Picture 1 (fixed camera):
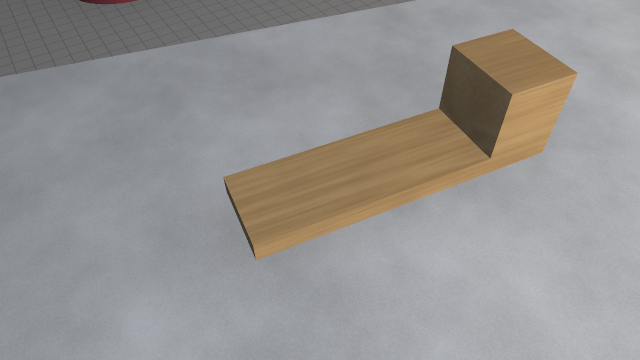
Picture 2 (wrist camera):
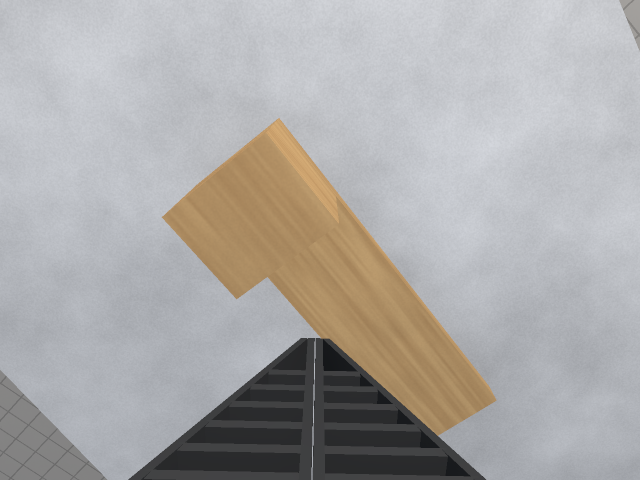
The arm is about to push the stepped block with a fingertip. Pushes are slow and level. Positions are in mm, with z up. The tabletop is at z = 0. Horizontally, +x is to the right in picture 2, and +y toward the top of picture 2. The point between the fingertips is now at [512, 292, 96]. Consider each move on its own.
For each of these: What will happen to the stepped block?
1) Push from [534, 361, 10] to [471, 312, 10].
It slides, and turns counterclockwise by about 40° (seen from above).
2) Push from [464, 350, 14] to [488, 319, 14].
It slides along with almost no turn.
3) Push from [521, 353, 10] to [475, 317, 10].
It slides, and turns counterclockwise by about 35° (seen from above).
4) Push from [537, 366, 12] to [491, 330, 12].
It slides, and turns counterclockwise by about 20° (seen from above).
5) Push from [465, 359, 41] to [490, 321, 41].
It slides along with almost no turn.
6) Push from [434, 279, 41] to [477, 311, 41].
It slides, and turns clockwise by about 10° (seen from above).
